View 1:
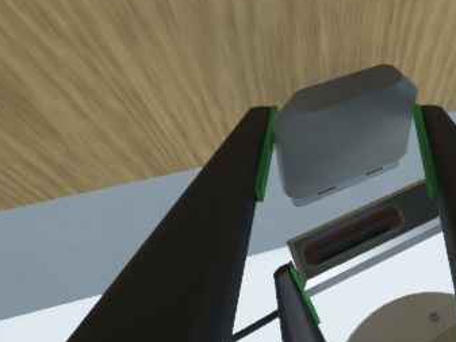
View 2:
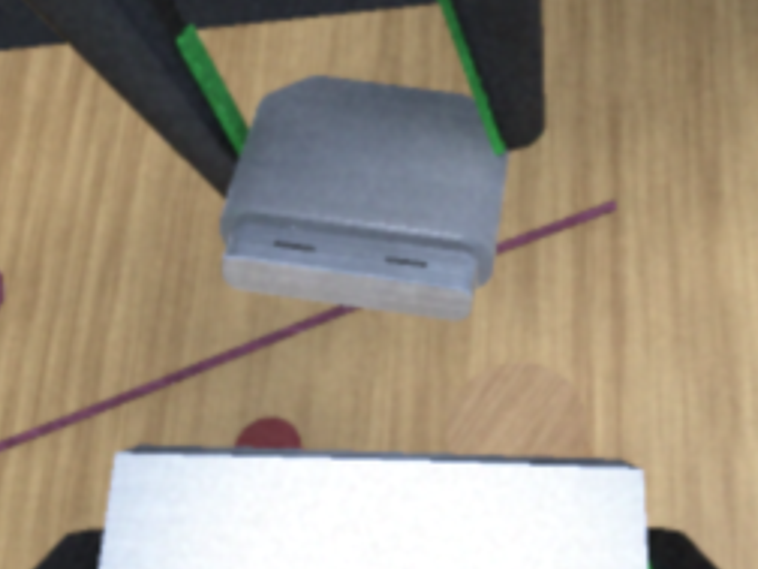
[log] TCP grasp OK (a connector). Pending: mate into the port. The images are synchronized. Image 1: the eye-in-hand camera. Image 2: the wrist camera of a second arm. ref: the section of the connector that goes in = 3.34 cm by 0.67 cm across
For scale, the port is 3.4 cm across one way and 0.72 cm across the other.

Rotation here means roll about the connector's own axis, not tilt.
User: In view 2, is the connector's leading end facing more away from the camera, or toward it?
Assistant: Toward
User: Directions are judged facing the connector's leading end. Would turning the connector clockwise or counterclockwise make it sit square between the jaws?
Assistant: Counterclockwise
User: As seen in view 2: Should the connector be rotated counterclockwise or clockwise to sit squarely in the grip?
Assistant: Counterclockwise
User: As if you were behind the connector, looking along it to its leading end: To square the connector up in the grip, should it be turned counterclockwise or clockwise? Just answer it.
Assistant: Clockwise
